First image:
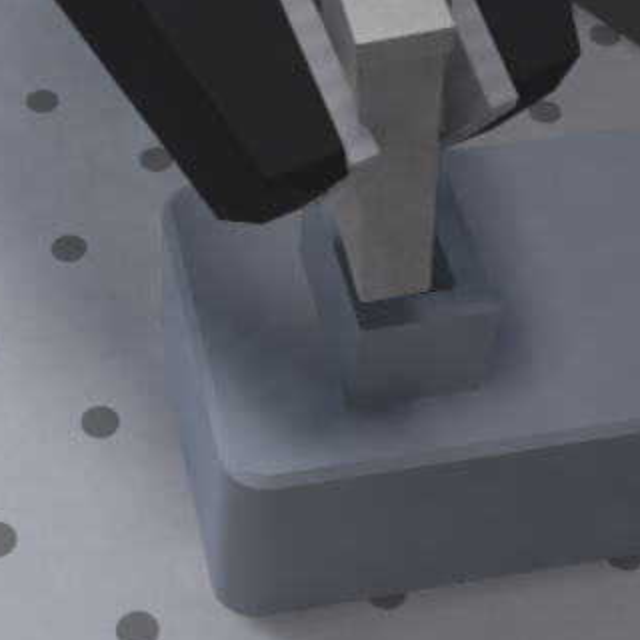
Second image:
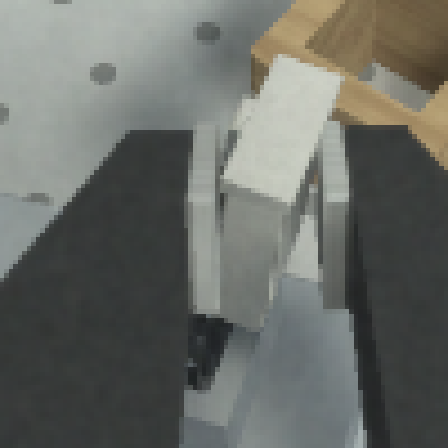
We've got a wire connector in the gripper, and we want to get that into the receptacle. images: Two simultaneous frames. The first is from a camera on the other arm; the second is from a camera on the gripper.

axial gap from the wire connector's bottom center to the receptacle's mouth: 6.1 mm
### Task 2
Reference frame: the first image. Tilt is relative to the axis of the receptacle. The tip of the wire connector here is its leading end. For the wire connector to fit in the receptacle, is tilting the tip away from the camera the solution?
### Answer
No
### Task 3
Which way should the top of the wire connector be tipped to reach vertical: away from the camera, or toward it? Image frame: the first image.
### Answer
away
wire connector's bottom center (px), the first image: (378, 239)
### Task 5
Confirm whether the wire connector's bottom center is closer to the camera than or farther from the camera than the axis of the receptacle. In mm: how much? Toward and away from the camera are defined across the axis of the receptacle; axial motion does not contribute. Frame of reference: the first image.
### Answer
closer, 6.3 mm
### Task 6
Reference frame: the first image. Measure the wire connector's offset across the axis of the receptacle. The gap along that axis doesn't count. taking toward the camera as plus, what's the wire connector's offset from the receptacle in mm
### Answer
+6.3 mm
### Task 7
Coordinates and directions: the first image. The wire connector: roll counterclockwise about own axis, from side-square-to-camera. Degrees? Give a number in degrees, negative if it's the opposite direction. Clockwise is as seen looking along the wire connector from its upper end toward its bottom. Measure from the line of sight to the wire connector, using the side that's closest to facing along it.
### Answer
+13
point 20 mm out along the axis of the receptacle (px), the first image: (437, 50)
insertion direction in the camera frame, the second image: [0.01, 0.70, 0.72]
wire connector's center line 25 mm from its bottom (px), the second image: (282, 137)
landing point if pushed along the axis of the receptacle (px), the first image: (369, 289)
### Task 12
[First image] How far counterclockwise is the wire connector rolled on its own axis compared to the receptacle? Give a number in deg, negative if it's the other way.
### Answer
-2
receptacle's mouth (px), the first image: (401, 236)
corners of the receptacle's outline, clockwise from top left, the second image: (192, 273), (247, 289), (208, 394), (150, 377)
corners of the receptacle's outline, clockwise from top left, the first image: (347, 186), (415, 177), (457, 288), (386, 298)
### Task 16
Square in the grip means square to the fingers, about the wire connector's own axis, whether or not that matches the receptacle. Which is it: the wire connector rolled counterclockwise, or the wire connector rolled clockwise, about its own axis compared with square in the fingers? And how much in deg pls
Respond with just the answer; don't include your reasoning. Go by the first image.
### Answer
clockwise, 20 degrees
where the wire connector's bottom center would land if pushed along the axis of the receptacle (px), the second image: (254, 301)
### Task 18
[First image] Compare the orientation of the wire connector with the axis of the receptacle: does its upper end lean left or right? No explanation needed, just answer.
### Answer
left
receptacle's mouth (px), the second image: (200, 332)
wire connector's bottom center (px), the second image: (253, 273)
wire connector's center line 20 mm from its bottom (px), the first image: (379, 44)
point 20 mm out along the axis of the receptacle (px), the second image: (188, 233)
